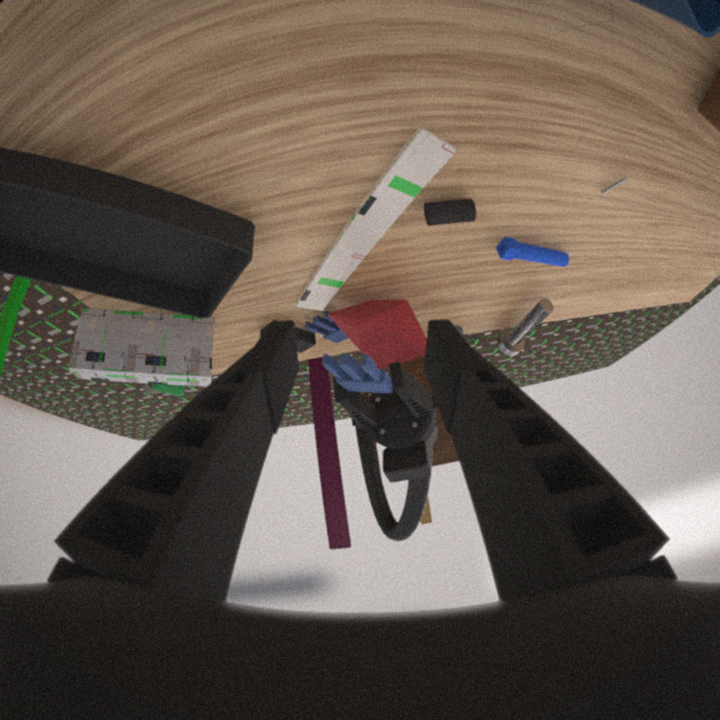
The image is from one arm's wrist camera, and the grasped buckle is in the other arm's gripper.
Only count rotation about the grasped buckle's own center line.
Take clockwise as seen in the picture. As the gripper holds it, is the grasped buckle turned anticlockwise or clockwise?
clockwise
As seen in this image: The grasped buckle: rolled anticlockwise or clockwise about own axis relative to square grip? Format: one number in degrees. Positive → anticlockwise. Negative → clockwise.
-16
